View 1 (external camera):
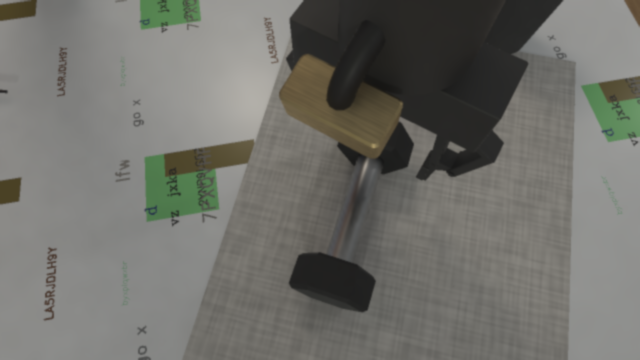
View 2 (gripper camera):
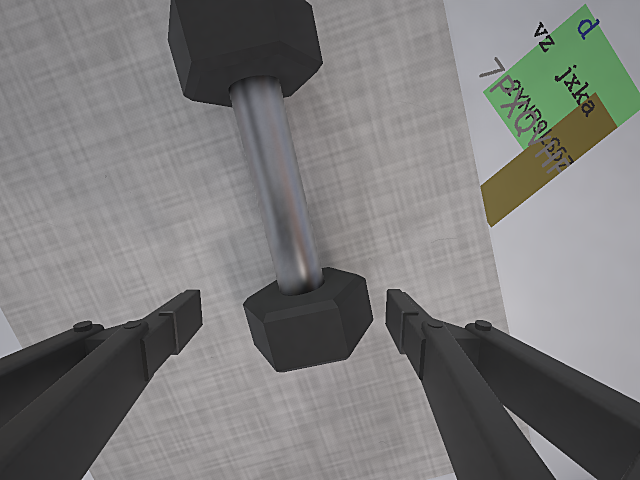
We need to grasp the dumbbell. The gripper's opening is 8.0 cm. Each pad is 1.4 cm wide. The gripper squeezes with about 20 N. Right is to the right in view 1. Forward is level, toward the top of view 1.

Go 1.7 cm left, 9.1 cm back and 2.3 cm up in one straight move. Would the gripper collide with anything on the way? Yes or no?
No
